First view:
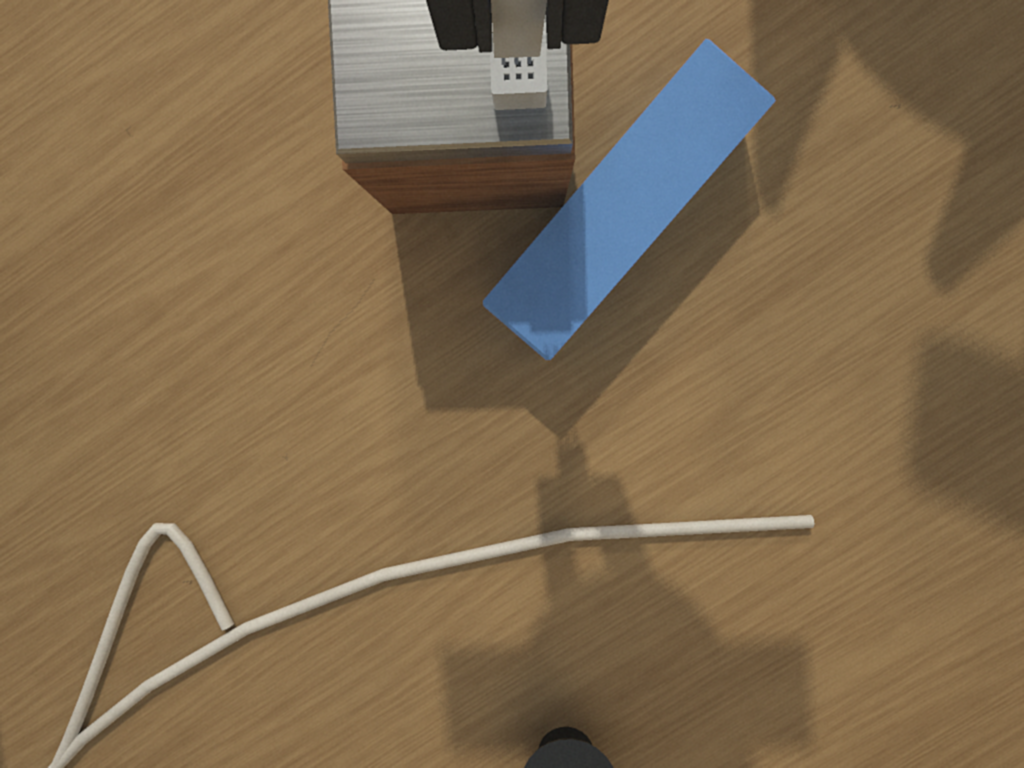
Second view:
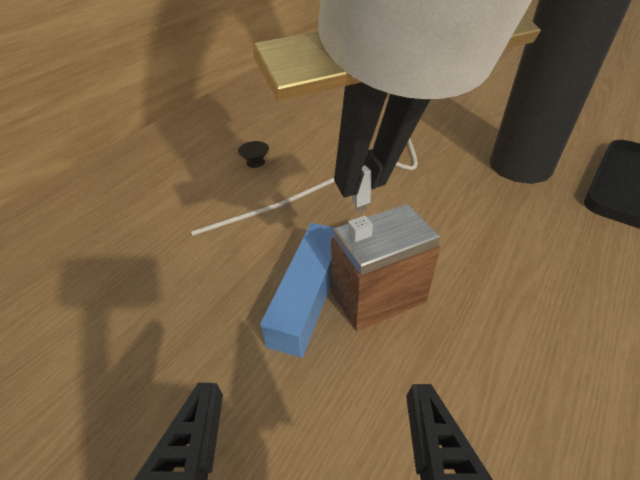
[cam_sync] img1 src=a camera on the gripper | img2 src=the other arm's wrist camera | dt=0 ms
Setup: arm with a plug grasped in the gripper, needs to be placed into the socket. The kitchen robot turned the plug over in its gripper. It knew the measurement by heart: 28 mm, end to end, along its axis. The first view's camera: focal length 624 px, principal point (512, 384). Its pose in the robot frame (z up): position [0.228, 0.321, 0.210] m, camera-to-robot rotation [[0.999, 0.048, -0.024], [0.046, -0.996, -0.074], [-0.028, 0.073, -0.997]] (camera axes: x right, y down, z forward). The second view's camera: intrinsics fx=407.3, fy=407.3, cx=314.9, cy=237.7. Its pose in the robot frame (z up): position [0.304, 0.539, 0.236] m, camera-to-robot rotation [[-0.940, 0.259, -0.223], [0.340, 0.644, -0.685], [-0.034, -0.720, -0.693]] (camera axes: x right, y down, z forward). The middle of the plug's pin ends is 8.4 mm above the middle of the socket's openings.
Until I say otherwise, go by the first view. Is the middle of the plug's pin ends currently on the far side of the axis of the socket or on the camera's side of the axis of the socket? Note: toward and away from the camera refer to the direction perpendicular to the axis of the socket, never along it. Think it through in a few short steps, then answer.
The first view: tip at (515, 55), socket at (518, 70)
The second view: tip at (361, 211), socket at (360, 222)
Let g be the gap along the axis, d the offset away from the first view's camera, and s the offset to the right in the first view
s ≈ -0.4 mm
In the first view it looks 2.6 mm out along the axis: 0.38 g + 0.92 d = 2.6
In the second view it looks 6.9 mm out along the axis: 0.75 g - 0.56 d - 0.35 s = 6.9
Solving: g = 8.5 mm, d = -0.7 mm
Answer: camera's side
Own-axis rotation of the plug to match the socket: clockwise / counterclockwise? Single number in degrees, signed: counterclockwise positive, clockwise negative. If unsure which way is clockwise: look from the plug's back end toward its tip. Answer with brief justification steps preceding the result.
Across its tip, its midline runs from (501, 56) to (530, 55)
Matched to the socket, that would run from (501, 56) to (530, 55)
So it's rolled about 0°
Answer: 0
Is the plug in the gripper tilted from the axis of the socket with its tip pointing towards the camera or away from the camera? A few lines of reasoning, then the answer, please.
Tip at (515, 55)
20 mm back along its center line: (517, 4)
If it were straight, that would be at (513, 1)
The difference has a component of 3.4 px towards the camera
At about 6.3 px/mm, that's 3.4 / 6.3 = 0.5 mm
Its back end leans asin(0.5 / 20) = 1° that way, so its tip points away from the camera
Answer: away
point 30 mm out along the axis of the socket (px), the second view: (362, 181)
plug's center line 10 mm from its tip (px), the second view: (361, 197)
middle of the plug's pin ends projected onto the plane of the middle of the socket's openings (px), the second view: (360, 222)
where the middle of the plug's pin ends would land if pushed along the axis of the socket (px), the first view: (516, 73)
